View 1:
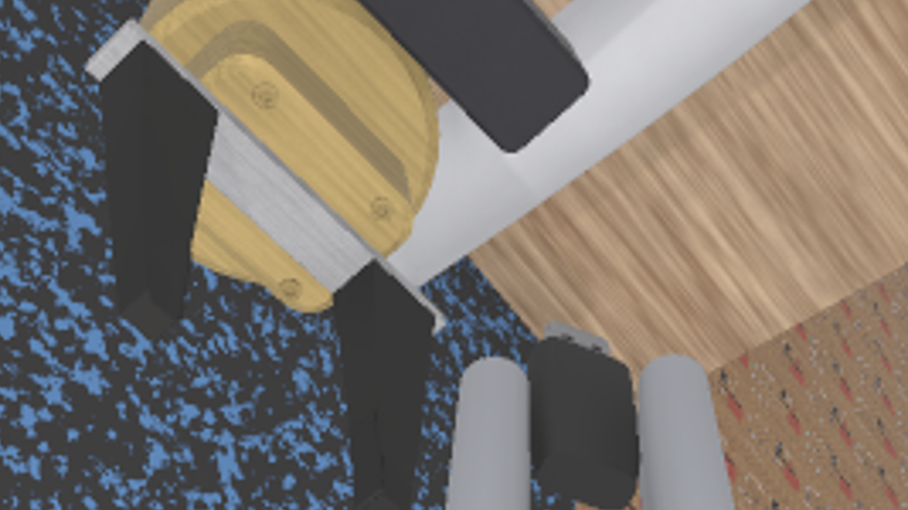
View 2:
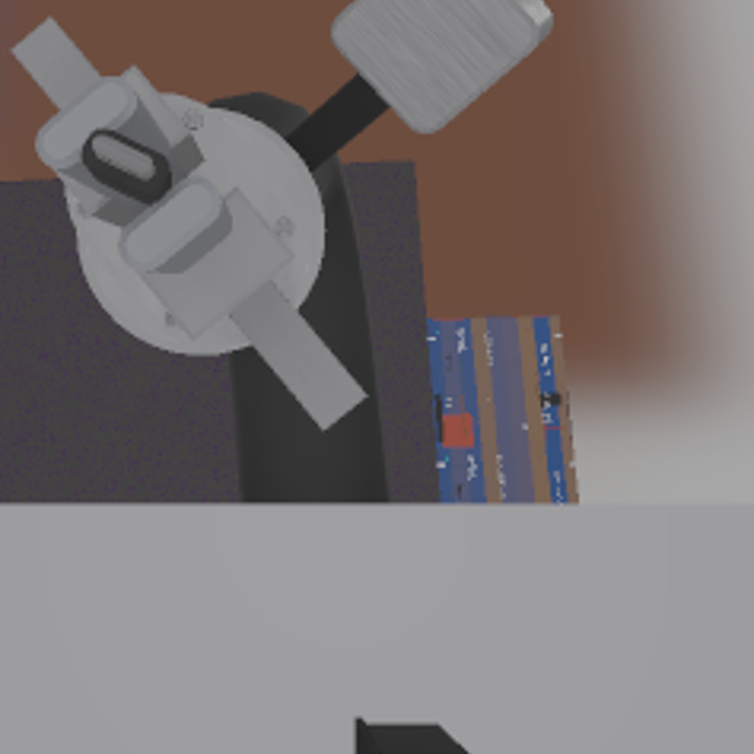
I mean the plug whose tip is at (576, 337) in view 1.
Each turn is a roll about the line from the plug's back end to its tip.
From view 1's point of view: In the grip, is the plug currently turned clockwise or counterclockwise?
Clockwise
